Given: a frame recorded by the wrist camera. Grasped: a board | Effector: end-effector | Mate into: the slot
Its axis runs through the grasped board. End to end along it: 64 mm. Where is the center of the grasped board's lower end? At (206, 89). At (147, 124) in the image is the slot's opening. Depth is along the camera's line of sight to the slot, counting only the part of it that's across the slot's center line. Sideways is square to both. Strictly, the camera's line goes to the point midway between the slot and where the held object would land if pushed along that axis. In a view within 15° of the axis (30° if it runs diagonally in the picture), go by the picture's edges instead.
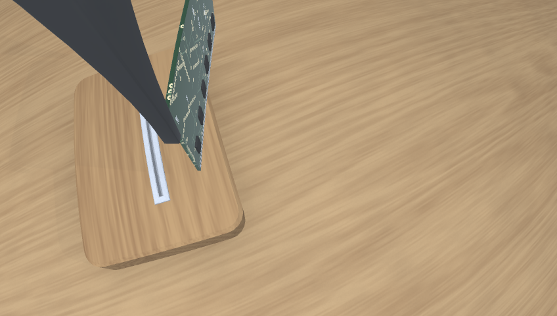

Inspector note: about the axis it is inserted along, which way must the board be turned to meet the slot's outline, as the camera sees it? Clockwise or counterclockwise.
counterclockwise
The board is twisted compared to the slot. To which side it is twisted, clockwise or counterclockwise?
Clockwise
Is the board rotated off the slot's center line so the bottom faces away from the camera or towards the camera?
away
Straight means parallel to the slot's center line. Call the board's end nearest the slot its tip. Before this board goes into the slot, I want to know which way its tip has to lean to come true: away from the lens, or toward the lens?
Toward the lens
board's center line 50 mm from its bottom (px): (191, 28)
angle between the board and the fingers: 12°
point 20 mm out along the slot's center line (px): (136, 105)
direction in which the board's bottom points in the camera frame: [-0.08, 0.29, 0.95]
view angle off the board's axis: 30°
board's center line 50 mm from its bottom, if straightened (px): (188, 19)
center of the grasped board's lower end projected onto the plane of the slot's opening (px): (210, 105)
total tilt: 7°
